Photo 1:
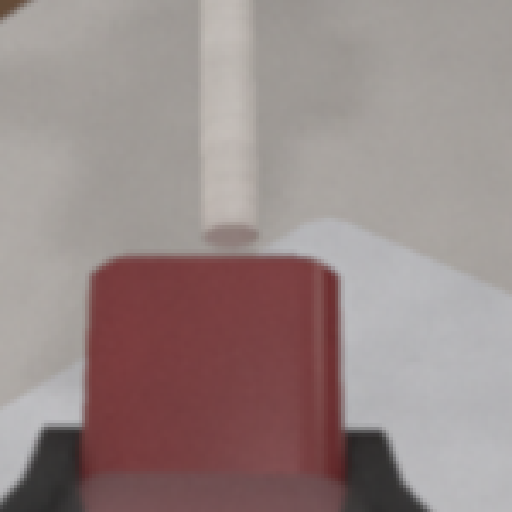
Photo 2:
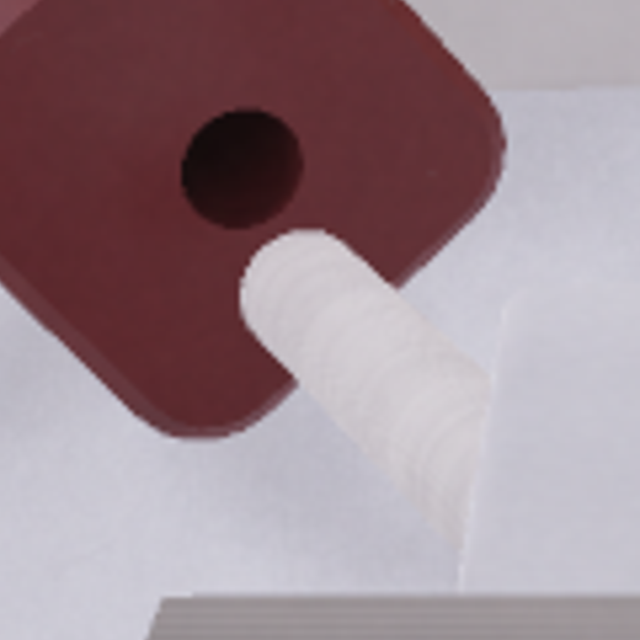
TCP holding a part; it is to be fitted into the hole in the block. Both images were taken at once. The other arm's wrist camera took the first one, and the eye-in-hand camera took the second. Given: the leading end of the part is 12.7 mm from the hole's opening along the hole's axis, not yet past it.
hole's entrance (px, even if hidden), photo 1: (211, 315)
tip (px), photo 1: (230, 236)
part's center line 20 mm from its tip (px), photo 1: (228, 102)
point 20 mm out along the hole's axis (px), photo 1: (213, 174)
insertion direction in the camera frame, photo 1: [-0.02, 0.94, -0.33]
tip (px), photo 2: (302, 291)
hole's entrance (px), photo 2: (242, 169)
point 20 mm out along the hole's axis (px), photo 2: (335, 265)
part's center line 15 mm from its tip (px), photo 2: (381, 369)
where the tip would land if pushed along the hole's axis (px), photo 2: (245, 229)
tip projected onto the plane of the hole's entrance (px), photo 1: (230, 325)

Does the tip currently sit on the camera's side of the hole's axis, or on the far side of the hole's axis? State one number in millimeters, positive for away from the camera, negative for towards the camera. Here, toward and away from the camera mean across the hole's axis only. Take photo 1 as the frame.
+3.0

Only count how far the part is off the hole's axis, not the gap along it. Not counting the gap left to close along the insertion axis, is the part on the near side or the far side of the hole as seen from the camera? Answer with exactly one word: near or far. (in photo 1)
far

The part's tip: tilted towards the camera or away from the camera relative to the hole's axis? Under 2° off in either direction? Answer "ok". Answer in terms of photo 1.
ok

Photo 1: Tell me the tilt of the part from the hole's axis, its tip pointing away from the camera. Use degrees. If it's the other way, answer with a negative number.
+1

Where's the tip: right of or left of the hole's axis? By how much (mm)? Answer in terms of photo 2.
0.0 mm

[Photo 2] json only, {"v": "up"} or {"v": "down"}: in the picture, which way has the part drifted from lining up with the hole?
{"v": "down"}
